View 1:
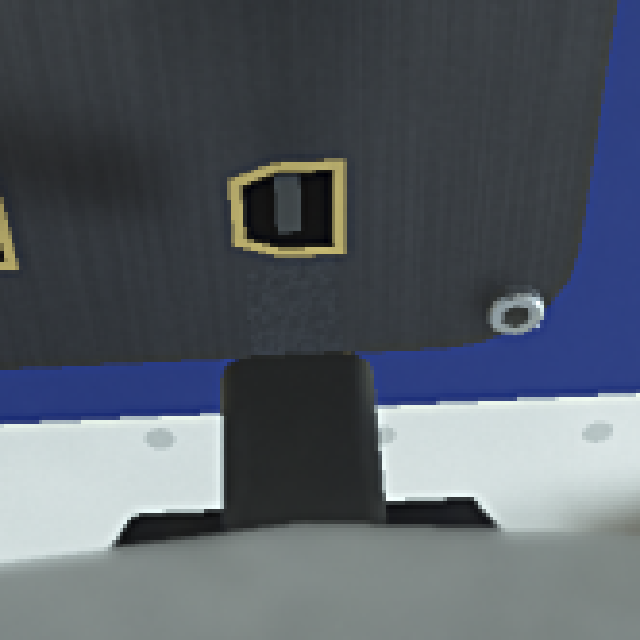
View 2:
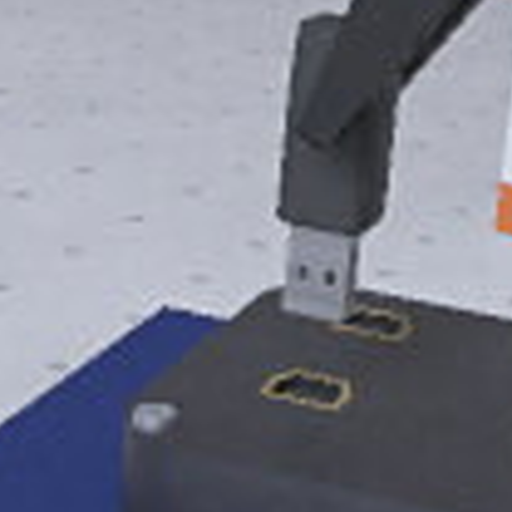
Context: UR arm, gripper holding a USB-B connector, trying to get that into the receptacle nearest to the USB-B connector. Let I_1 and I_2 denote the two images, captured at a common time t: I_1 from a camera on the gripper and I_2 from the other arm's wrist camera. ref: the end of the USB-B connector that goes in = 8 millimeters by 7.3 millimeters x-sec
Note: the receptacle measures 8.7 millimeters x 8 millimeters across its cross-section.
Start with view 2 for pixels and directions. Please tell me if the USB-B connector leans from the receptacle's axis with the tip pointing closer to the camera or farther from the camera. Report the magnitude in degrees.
0.1° farther
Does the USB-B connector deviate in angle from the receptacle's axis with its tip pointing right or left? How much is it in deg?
0.1° right
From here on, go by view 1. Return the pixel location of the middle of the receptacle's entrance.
[288, 210]
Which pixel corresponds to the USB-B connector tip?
[292, 294]
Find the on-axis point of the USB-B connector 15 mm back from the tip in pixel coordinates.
[299, 431]
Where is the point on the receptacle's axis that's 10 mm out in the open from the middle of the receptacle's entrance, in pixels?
[292, 290]
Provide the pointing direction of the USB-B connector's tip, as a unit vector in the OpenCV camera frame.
[-0.05, -0.79, 0.61]
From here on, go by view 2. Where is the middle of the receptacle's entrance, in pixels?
[309, 388]
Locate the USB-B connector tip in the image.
[320, 309]
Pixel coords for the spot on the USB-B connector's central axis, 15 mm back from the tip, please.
[332, 196]
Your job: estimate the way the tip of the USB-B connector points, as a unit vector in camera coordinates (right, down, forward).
[-0.09, 0.96, 0.28]
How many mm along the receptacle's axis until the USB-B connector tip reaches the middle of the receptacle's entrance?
11 mm
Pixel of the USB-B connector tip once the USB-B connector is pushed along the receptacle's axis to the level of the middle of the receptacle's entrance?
[311, 389]
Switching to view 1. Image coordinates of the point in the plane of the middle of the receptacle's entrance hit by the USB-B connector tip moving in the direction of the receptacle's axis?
[288, 208]
